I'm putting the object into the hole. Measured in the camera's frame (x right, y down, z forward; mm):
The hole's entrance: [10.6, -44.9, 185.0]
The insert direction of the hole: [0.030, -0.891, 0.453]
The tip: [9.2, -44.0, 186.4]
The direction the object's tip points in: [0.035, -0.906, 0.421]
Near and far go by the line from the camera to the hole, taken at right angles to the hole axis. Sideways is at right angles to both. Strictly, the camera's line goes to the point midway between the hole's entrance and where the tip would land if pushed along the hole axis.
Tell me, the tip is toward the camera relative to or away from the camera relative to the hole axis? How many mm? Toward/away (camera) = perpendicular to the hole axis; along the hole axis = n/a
away, 1.6 mm
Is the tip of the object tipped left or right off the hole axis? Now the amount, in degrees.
right, 0.4°
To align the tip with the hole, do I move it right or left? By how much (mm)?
right, 1.5 mm
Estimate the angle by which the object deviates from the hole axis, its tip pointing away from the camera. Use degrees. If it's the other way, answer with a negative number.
-2.0
